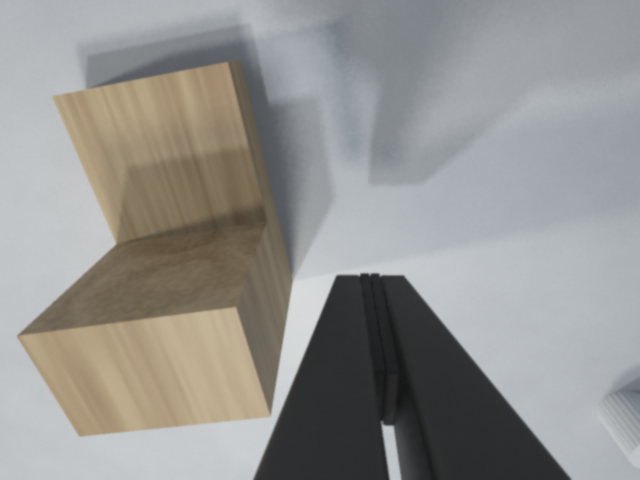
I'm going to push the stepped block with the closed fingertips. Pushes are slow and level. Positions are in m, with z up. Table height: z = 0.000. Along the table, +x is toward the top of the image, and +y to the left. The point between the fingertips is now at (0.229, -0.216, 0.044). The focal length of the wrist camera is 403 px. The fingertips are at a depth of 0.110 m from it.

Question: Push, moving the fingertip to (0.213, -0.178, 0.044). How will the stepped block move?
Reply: It slides, and turns clockwise by about 25° (seen from above).
